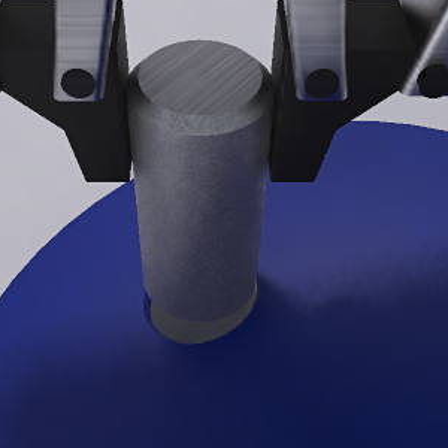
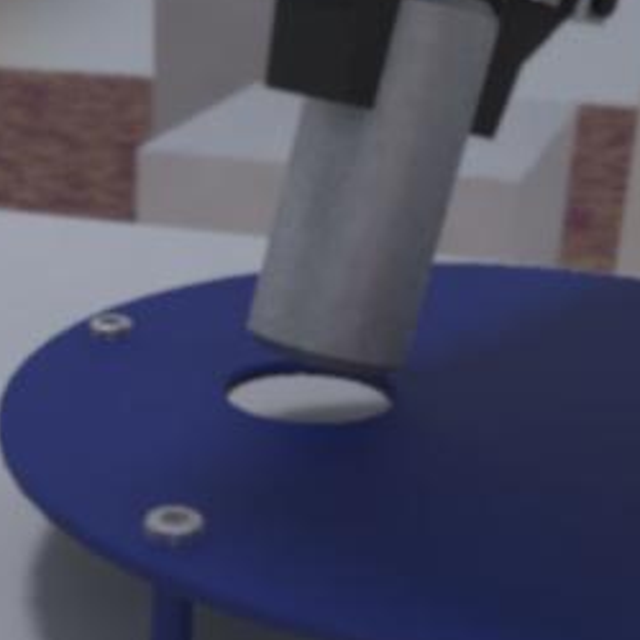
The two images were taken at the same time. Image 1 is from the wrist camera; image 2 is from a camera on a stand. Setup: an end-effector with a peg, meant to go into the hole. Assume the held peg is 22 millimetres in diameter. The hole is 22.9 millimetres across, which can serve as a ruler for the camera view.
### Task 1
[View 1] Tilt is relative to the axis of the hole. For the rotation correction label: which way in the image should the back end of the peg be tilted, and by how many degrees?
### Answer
Left, 14.5°

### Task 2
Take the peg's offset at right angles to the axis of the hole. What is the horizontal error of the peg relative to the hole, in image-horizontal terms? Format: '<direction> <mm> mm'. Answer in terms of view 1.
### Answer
right 1 mm

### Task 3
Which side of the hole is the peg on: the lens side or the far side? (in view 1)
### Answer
the lens side

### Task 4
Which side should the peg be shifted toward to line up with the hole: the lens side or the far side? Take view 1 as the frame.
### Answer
the far side

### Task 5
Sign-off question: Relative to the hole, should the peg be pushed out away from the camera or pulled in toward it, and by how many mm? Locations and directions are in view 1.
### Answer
Out away from the camera, 1 mm

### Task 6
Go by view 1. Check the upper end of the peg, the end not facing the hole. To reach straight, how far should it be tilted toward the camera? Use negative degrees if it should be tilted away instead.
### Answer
-6.8°
